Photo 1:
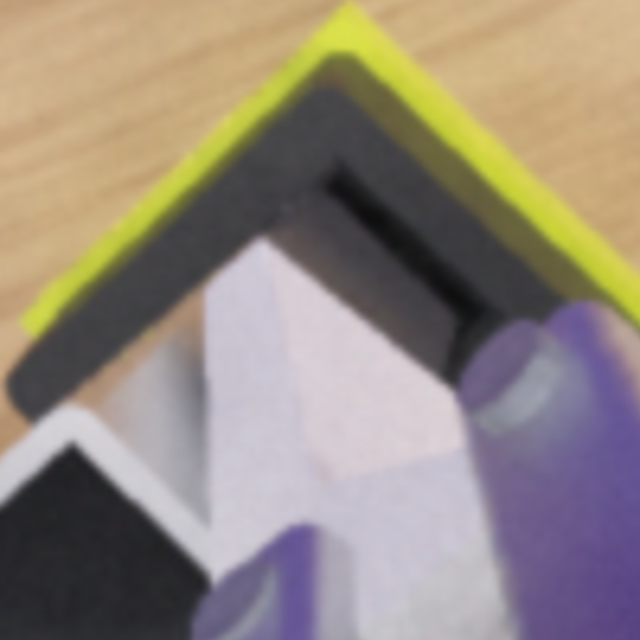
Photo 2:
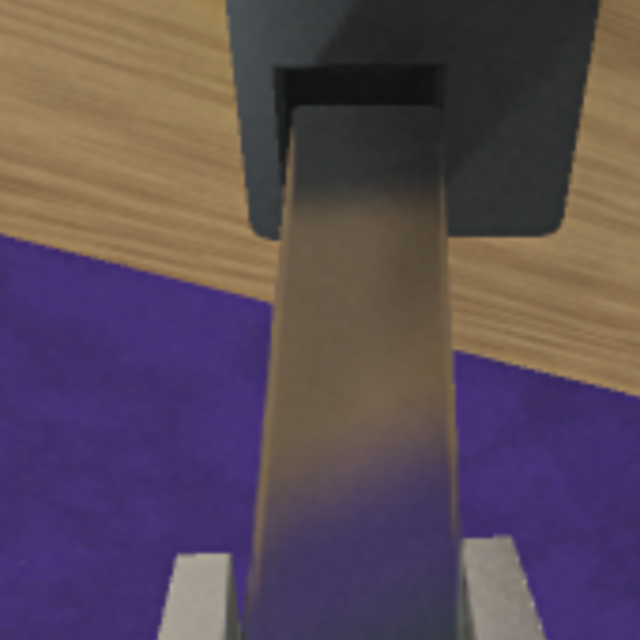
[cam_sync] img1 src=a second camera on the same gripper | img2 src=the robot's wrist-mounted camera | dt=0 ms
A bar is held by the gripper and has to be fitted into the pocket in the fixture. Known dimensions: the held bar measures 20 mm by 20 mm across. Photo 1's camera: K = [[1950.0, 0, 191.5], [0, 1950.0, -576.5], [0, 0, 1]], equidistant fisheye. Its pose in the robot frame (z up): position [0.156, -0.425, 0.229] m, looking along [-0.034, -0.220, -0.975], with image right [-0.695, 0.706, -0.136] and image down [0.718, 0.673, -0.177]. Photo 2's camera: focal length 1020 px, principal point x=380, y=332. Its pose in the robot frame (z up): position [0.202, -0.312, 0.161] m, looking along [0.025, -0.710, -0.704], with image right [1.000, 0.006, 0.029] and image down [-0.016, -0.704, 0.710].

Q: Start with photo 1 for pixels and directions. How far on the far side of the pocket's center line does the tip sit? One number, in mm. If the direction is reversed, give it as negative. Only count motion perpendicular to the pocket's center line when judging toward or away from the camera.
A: 0

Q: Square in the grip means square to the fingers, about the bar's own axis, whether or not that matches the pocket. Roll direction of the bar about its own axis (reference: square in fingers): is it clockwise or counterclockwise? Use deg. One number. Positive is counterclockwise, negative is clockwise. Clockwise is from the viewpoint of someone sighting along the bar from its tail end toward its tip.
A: 0

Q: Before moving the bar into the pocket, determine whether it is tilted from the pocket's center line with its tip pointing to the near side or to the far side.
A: far side

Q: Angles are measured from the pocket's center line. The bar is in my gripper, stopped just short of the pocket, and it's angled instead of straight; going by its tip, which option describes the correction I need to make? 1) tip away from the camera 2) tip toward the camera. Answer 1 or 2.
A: 2

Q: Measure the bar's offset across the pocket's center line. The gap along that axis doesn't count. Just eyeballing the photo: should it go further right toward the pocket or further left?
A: It should go further right.

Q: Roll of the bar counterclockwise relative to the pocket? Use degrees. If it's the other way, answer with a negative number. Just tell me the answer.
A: 1

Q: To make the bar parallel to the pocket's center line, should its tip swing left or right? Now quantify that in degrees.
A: left, 4°
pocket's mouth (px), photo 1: x=337, y=317
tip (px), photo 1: x=316, y=323
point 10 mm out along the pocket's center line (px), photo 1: x=330, y=345
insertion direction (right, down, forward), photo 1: [0.14, 0.18, 0.97]
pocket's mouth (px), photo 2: x=360, y=138
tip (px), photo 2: x=367, y=163
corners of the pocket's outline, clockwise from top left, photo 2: x=282, y=74, x=436, y=72, x=430, y=195, x=291, y=197
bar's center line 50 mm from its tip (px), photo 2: x=360, y=471
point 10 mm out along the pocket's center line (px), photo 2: x=361, y=180
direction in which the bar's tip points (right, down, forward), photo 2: [0.01, -0.78, 0.63]
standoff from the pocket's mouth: 4 mm
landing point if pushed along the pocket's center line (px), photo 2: x=367, y=147
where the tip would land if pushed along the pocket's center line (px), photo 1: x=318, y=312

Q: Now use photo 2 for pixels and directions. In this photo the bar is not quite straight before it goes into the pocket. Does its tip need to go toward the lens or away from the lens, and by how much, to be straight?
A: Away from the lens, 6°

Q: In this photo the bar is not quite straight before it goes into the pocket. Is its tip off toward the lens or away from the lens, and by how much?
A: Toward the lens, 6°

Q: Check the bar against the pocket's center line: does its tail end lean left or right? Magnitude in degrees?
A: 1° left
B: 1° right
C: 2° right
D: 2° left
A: D

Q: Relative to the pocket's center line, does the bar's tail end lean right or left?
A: left
